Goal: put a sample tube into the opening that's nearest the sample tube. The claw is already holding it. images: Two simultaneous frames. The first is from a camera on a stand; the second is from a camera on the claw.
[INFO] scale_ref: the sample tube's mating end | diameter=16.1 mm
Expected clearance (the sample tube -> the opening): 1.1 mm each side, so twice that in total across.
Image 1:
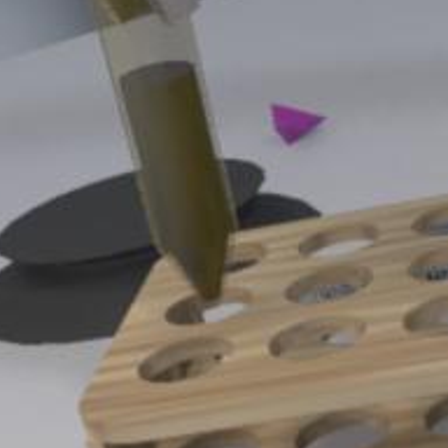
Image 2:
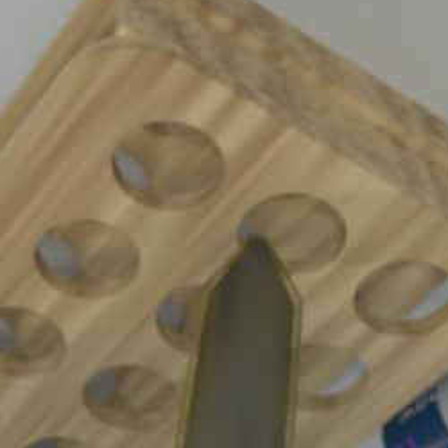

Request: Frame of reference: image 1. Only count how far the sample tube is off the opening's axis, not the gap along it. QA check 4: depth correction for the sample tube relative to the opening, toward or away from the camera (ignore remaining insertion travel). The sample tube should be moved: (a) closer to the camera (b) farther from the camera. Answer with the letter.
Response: b
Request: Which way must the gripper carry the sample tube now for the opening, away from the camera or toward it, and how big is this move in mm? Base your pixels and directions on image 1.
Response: Away from the camera, 5.7 mm.
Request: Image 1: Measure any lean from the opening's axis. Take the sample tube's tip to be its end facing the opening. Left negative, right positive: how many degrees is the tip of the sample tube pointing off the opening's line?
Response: -2°
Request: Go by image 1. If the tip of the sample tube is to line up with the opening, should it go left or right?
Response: left
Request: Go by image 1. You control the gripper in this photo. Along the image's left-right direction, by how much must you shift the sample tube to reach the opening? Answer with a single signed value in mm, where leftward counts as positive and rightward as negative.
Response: +1.0 mm
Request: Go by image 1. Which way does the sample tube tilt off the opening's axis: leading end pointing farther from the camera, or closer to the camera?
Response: farther
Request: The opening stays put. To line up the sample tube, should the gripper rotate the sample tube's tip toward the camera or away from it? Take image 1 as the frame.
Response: Rotate the tip 5° toward the camera.
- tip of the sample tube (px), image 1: [212, 300]
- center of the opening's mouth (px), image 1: [208, 305]
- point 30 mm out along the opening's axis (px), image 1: [167, 162]
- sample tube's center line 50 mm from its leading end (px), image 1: [150, 48]
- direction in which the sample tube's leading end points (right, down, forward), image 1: [0.16, 0.85, 0.50]
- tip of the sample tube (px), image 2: [257, 242]
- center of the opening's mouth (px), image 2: [291, 235]
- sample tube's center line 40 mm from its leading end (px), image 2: [235, 437]
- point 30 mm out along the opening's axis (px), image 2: [299, 371]
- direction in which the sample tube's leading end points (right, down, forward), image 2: [0.12, -0.57, 0.81]
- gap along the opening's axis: 2.9 mm
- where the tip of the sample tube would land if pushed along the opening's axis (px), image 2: [257, 230]
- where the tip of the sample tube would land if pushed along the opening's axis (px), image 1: [216, 313]
